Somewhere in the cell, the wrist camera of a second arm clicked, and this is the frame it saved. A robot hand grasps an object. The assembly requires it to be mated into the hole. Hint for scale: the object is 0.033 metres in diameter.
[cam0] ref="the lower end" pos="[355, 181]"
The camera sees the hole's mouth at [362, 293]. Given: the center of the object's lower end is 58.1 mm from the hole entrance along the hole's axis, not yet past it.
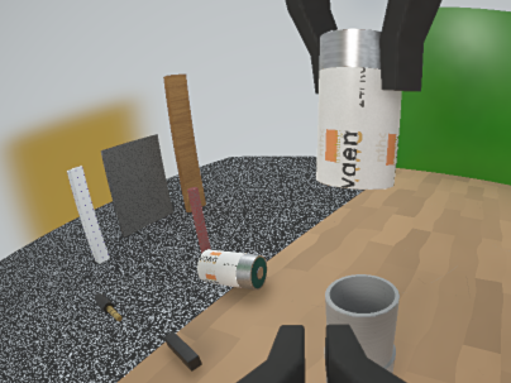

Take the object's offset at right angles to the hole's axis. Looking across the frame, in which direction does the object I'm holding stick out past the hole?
To the left.
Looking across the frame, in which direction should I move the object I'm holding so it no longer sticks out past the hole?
To the right.
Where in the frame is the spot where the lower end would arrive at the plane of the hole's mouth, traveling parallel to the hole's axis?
[355, 294]
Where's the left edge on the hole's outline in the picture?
[329, 292]
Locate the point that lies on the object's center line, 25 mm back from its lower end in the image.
[358, 122]
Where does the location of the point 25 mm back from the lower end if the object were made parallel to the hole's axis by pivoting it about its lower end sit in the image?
[353, 122]
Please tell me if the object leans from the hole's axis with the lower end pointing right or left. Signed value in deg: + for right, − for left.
-5
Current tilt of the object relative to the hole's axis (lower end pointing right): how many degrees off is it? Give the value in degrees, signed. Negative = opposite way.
-5
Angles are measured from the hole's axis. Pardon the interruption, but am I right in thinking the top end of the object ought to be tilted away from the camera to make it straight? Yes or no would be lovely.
No
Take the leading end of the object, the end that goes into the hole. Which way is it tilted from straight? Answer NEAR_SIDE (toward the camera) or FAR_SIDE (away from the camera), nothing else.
NEAR_SIDE
